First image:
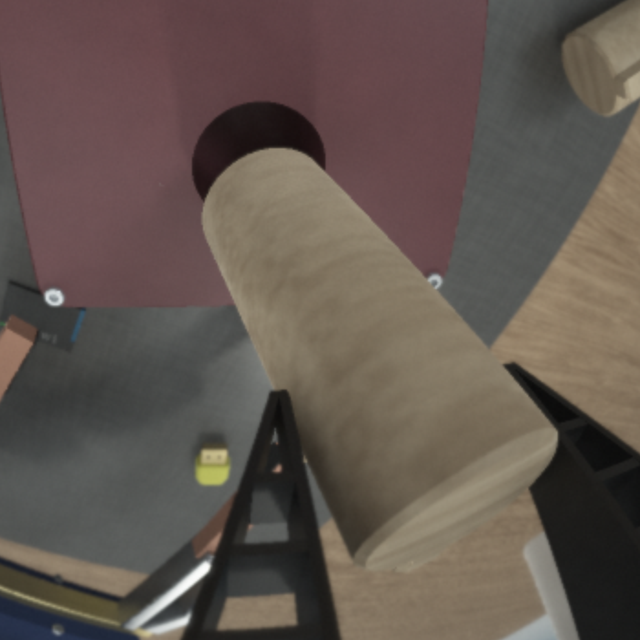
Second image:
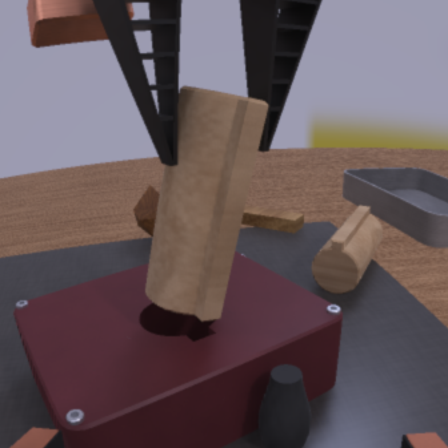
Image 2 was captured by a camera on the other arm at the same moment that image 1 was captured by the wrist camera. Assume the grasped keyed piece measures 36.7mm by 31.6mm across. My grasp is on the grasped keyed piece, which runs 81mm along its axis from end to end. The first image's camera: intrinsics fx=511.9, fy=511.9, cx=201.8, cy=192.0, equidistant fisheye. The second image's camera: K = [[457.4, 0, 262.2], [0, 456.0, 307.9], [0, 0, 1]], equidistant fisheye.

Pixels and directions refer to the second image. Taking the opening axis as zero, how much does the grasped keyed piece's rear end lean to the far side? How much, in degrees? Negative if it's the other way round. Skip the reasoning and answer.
2
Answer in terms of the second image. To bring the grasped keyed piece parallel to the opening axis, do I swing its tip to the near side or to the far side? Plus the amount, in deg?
2° to the far side
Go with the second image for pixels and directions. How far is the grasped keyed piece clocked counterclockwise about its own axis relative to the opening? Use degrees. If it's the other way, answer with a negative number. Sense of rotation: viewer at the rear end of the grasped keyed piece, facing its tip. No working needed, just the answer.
0
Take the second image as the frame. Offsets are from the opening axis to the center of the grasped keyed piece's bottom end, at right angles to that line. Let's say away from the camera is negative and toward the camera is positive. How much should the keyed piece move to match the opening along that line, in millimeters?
-5 mm
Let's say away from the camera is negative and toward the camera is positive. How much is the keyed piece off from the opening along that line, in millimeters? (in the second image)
+5 mm
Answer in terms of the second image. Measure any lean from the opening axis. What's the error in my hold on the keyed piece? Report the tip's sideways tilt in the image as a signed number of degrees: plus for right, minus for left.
-14°
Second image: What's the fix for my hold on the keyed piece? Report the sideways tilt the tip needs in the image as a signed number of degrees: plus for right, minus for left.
14°
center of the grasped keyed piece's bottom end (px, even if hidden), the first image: [266, 207]
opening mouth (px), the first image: [259, 167]
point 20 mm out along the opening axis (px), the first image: [269, 202]
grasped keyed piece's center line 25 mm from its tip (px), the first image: [308, 270]
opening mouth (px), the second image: [178, 314]
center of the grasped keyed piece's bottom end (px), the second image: [183, 297]
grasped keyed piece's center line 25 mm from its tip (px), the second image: [194, 238]
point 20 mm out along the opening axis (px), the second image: [174, 271]
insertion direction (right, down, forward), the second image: [0.00, 0.87, 0.50]
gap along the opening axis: 11 mm
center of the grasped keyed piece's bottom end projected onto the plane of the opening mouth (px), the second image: [186, 320]
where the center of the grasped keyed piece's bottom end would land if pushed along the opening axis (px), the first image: [261, 188]
